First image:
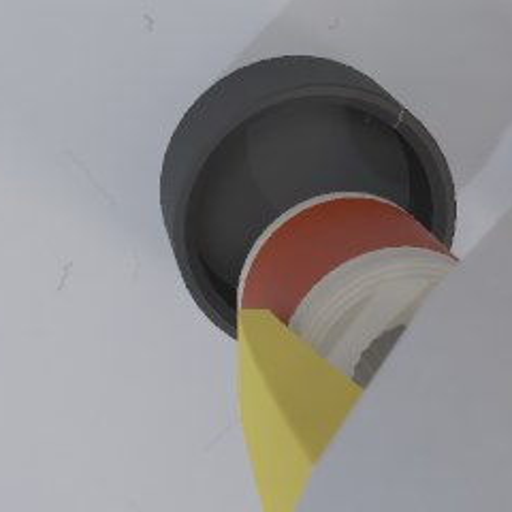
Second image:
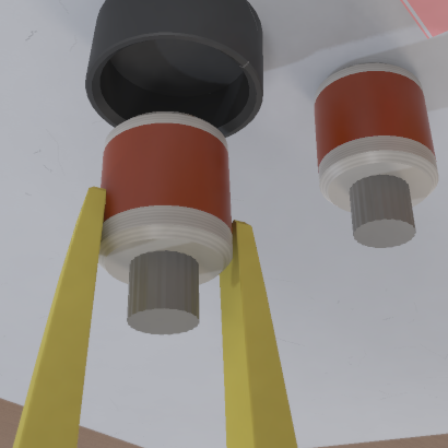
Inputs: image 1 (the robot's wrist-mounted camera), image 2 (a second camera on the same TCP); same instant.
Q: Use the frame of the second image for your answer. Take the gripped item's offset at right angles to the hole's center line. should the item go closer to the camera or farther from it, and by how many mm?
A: closer to the camera, 5.7 mm
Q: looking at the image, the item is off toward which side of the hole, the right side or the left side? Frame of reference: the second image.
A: the left side
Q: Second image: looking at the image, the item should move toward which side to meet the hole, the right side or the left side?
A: the right side
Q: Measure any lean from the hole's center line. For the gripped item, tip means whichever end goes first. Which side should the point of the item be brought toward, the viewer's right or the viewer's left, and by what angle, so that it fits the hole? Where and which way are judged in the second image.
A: The viewer's right, 4°
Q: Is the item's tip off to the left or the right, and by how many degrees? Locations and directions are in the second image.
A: The left, 4°
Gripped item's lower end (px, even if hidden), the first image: (335, 286)
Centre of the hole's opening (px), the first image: (318, 224)
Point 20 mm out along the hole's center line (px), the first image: (350, 274)
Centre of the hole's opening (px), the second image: (174, 95)
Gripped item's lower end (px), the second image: (166, 143)
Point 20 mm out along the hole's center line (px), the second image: (167, 167)
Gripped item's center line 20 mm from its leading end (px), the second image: (165, 219)
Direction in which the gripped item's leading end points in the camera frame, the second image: [-0.01, -0.80, 0.60]
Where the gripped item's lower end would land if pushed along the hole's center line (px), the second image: (169, 110)
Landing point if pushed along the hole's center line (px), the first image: (320, 262)
